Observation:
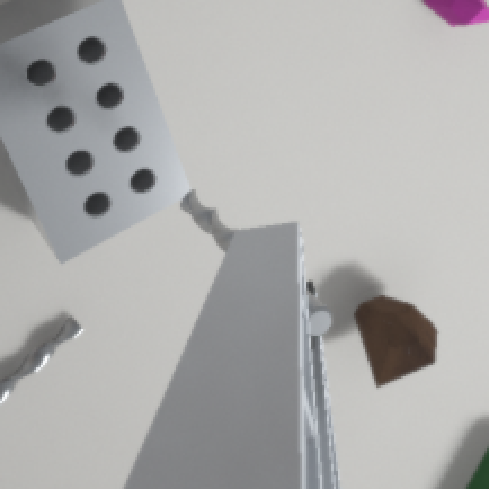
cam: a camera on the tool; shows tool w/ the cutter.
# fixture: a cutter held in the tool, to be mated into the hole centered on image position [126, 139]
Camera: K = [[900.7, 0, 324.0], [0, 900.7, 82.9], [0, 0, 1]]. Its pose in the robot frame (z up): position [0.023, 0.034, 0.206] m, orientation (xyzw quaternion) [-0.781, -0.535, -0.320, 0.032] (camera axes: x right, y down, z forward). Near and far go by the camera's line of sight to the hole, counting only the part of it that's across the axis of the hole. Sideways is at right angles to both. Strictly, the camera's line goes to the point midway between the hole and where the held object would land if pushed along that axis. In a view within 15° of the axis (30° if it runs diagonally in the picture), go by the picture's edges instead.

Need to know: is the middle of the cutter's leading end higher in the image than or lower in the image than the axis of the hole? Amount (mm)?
0.1 mm lower

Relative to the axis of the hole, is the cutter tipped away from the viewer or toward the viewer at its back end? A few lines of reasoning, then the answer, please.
If it were straight, the cutter would be seen about 35° from end-on
It's seen about 26° from end-on
Its back end leans 35 - 26 = 9° toward the viewer, so its leading end points away from the viewer
So: Toward

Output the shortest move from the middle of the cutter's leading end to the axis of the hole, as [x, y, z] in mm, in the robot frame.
[-6.7, -2.6, 0.0]

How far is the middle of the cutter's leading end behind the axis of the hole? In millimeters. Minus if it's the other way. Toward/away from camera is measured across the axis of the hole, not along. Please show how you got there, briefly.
Leading end at (188, 199), hole at (126, 139)
Gap along the axis ≈ 24.2 mm
Pushed straight in, it lands at (145, 158)
Its miss has a component of 26.7 px away from the viewer
Scale that way ≈ 3.71 px/mm
Offset = 26.7 / 3.71 = 7.2 mm
So: 7.2

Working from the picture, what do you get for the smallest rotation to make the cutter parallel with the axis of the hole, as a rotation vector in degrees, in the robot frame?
[-3, 8, 0]

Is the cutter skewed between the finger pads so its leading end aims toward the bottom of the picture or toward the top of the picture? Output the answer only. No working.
Down

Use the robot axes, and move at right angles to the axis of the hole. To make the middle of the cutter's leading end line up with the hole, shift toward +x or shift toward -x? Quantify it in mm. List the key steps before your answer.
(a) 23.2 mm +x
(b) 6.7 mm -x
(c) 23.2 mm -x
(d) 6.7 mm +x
Move toward the bottom of the picture ≈ -0.1 mm, along [0.37, -0.93, 0.00]
Move away from the viewer ≈ -7.2 mm, along [0.93, 0.37, 0.00]
x: -0.1 × 0.37 + -7.2 × 0.93 = -6.7 mm
So: b

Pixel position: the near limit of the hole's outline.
(118, 132)

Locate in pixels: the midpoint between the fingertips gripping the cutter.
(278, 267)

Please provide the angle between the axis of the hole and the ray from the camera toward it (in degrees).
30
